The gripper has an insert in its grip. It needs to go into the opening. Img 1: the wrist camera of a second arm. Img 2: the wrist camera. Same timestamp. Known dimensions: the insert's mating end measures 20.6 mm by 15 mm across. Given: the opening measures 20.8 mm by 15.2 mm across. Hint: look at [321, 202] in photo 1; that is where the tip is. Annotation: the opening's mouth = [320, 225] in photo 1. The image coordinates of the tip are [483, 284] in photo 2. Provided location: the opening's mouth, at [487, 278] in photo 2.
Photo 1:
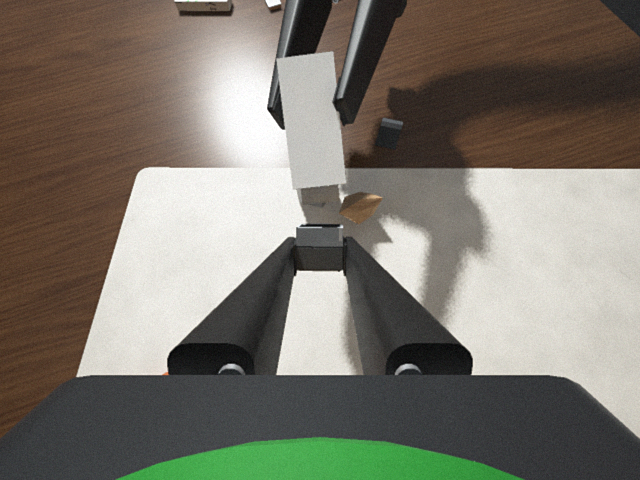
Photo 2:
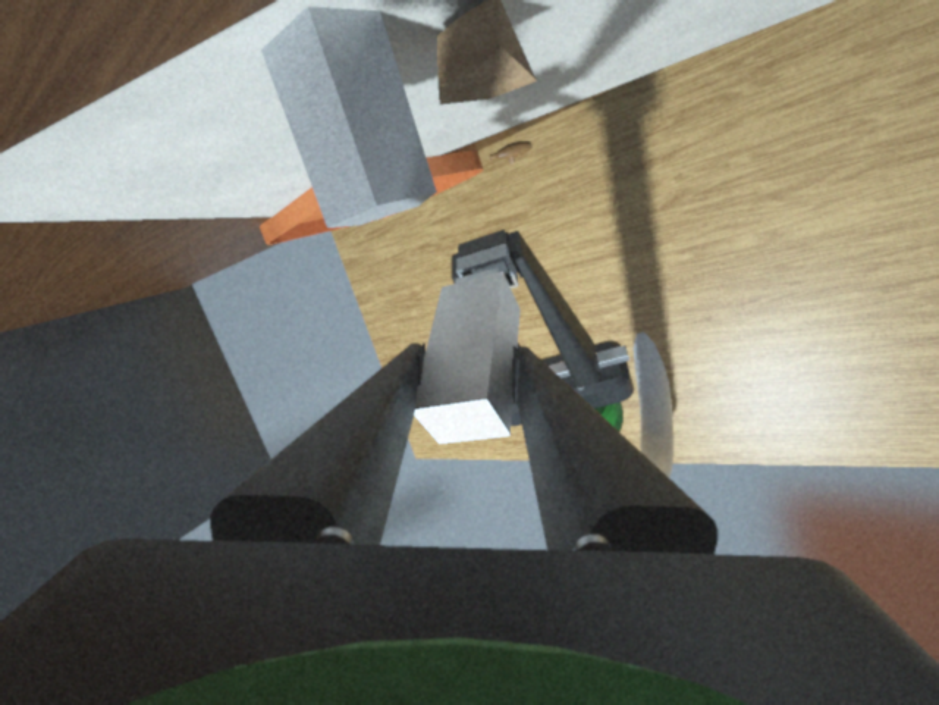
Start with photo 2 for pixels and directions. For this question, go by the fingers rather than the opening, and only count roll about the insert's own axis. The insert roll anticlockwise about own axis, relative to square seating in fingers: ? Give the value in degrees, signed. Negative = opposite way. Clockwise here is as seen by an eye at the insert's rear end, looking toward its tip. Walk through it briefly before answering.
Across its tip, its midline runs from [464, 289] to [503, 279]
Square in the fingers, that would run from [462, 282] to [505, 286]
So it's rolled about 25° anticlockwise
Answer: 25

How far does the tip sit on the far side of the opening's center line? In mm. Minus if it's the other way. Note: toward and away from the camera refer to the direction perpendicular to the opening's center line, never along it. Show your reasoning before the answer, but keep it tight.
Photo 2: tip at [483, 284], opening at [487, 278]
Photo 1: tip at [321, 202], opening at [320, 225]
Let g be the gap along the axis, d the offset away from photo 2's camera, and s the offset to the right in photo 2
s ≈ -2.0 mm
In photo 2 it looks 2.6 mm out along the axis: 0.61 g + 0.79 d + 0.01 s = 2.6
In photo 1 it looks 13.1 mm out along the axis: 0.99 g - 0.1 d - 0.04 s = 13.1
Solving: g = 12.5 mm, d = -6.3 mm
Answer: -6.3

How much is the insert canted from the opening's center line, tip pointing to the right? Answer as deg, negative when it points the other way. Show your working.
Tip at [483, 284]
50 mm back along its center line: [469, 370]
If it were straight, that would be at [483, 367]
The difference has a component of 14.3 px to the left
At about 2.62 px/mm, that's 14.3 / 2.62 = 5.5 mm
Its rear end leans asin(5.5 / 50) = 6° that way, so its tip points to the right
Answer: 6

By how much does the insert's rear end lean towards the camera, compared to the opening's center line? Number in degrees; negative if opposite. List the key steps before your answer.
If it were straight, the insert would be seen about 38° from end-on
It's seen about 41° from end-on
Its rear end leans 41 - 38 = 3° further from the camera, so its tip points nearer to the camera
Answer: -3

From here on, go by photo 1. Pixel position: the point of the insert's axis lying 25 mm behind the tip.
[316, 157]

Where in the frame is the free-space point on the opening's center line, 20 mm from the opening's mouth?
[320, 188]

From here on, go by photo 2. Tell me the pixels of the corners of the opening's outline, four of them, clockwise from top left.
[462, 273], [503, 260], [513, 284], [473, 296]

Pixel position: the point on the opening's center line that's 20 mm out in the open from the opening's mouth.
[488, 306]

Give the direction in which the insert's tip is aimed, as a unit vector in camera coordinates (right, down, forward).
[0.13, -0.75, 0.65]

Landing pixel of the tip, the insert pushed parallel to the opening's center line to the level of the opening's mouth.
[483, 268]

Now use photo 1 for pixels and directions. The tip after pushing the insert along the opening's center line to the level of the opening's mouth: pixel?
[321, 224]
